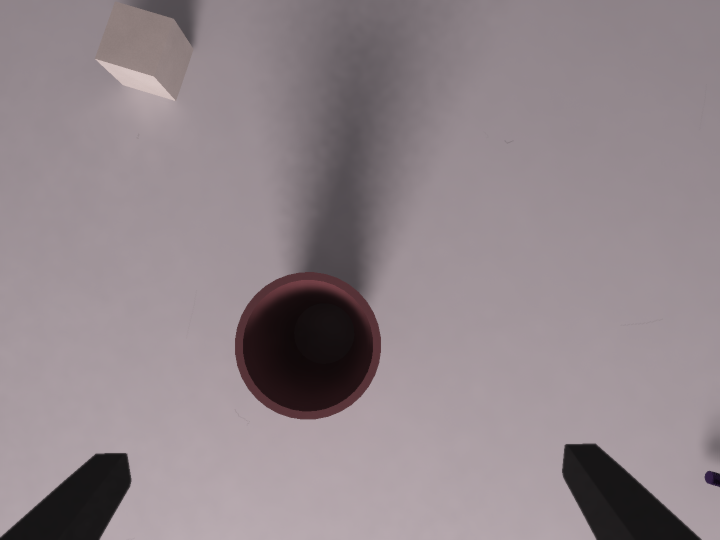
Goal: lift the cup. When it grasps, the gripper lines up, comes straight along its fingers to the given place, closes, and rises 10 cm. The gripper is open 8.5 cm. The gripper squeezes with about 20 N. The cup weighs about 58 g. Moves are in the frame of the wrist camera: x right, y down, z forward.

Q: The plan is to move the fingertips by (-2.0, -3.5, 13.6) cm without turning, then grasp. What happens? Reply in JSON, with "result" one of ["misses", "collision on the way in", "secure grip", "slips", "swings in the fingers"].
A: {"result": "slips"}

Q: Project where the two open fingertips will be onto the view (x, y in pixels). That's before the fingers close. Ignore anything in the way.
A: (217, 277) and (404, 273)
